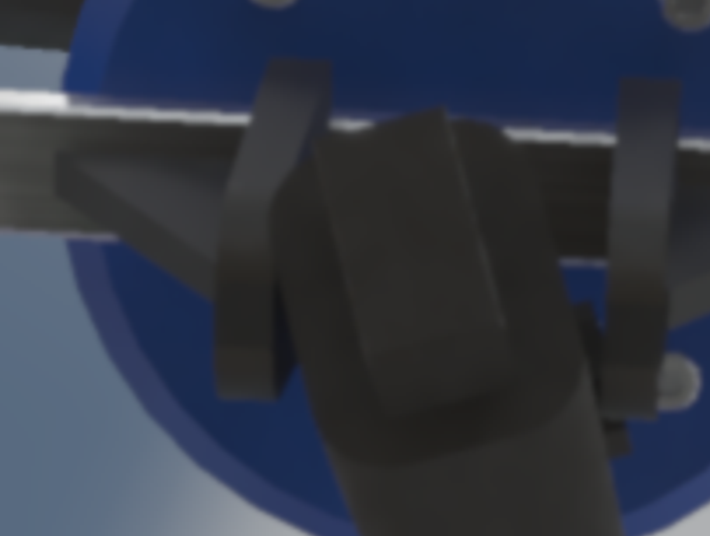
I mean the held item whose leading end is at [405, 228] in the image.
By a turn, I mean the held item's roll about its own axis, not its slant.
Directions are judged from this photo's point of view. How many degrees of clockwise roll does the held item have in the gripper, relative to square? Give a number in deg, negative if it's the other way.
-17
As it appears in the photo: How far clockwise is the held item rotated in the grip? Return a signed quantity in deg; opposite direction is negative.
-17
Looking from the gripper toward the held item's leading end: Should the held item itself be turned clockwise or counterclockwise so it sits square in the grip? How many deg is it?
Counterclockwise, 17 deg
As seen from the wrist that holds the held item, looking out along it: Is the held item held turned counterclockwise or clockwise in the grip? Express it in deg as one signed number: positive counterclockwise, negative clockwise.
-17
